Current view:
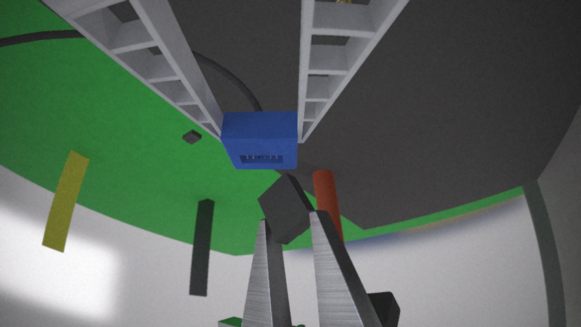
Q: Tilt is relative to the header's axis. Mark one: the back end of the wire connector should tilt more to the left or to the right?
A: left
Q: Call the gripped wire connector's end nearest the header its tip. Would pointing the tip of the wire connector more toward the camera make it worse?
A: No
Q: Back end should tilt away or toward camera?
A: away
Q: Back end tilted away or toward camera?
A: toward
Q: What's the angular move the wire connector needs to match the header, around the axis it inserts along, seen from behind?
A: 36 degrees clockwise
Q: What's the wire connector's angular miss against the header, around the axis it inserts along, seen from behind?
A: 36 degrees counterclockwise
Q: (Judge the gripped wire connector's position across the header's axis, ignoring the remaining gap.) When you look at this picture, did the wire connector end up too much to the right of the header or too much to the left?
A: right
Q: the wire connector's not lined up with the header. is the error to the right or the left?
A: to the right
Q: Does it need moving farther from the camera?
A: No.
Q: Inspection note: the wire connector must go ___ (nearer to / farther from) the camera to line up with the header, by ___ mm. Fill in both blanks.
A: Nearer to, 7.7 mm
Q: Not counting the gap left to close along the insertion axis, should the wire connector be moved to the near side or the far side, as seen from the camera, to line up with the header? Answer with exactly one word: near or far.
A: near
